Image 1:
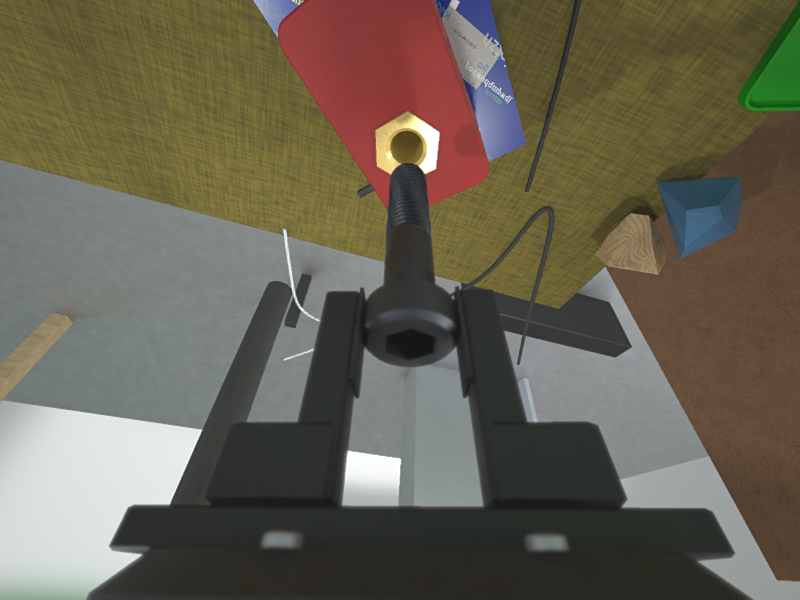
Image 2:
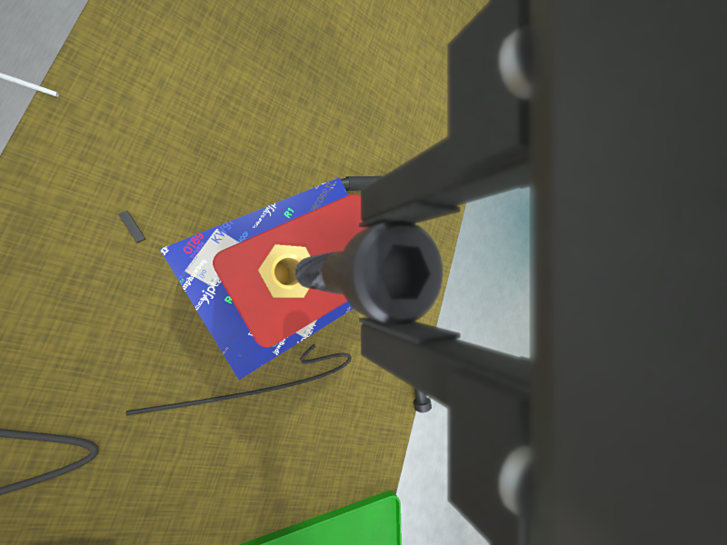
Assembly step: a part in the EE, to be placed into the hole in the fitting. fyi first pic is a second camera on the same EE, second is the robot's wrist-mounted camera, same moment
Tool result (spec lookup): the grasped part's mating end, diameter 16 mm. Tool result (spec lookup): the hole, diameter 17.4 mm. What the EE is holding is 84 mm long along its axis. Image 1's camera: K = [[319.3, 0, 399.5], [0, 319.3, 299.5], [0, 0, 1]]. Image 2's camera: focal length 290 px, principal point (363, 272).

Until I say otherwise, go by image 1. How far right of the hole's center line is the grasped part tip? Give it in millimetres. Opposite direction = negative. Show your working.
Tip at (408, 180), hole at (406, 150)
Gap along the axis ≈ 36.9 mm
Pushed straight in, it lands at (410, 143)
Its miss has a component of 3.6 px right
Scale that way ≈ 1.96 px/mm
Offset = 3.6 / 1.96 = 1.8 mm
Final answer: 1.8
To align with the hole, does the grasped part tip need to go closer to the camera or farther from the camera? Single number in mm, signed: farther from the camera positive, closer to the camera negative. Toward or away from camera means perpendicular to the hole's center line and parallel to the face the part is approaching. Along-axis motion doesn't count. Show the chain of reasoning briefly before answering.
Tip at (408, 180), hole at (406, 150)
Gap along the axis ≈ 36.9 mm
Pushed straight in, it lands at (410, 143)
Its miss has a component of 7.0 px closer to the camera
Scale that way ≈ 2.01 px/mm
Offset = 7.0 / 2.01 = 3.5 mm
Final answer: 3.5
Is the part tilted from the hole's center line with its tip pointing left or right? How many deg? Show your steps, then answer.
Tip at (408, 180)
50 mm back along its center line: (409, 256)
If it were straight, that would be at (402, 256)
The difference has a component of 6.4 px right
At about 3.08 px/mm, that's 6.4 / 3.08 = 2.1 mm
Its back end leans asin(2.1 / 50) = 2° that way, so its tip points left
Final answer: 2 degrees left
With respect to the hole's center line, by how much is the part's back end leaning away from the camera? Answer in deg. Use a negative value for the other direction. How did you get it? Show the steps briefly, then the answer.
If it were straight, the part would be seen about 28° from end-on
It's seen about 27° from end-on
Its back end leans 28 - 27 = 1° closer to the camera, so its tip points farther from the camera
Final answer: -1
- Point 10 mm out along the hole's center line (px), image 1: (405, 159)
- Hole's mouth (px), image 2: (289, 271)
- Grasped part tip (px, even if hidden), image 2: (310, 272)
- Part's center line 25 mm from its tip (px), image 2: (326, 272)
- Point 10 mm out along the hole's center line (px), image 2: (292, 270)
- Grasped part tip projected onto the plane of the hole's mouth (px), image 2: (295, 275)
